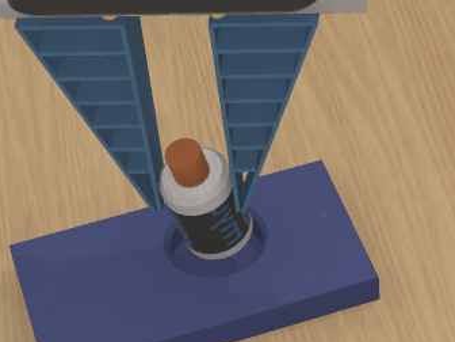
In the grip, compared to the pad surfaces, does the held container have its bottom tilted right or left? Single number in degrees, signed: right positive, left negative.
8
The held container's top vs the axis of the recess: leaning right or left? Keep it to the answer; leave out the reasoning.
Left
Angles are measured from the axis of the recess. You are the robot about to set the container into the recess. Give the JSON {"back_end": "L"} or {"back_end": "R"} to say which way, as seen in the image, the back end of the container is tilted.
{"back_end": "L"}
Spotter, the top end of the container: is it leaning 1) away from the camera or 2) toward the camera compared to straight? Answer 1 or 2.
2
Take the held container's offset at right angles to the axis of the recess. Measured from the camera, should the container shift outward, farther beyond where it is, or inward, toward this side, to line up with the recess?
Outward
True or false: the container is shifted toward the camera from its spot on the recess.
True
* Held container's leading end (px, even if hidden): (220, 233)
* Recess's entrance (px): (215, 238)
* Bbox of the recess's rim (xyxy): [169, 204, 262, 273]
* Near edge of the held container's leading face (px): (224, 256)
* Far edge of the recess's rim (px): (210, 204)
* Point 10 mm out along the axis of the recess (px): (212, 219)
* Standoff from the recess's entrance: 4 mm
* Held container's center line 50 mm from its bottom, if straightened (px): (204, 136)
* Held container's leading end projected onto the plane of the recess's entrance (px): (221, 240)
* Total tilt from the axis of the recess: 12 deg
